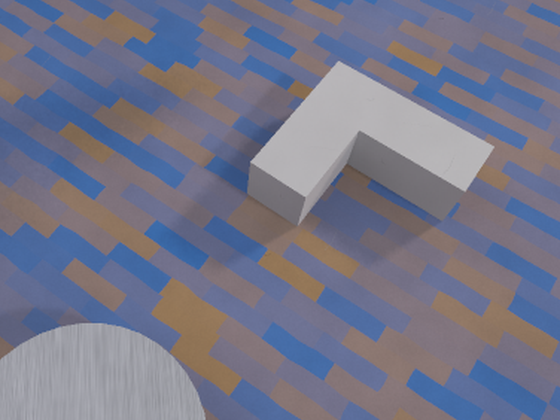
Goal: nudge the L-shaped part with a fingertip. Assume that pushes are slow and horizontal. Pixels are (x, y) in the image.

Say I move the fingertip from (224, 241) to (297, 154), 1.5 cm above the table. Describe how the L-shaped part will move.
It slides, and turns clockwise by about 15° (seen from above).
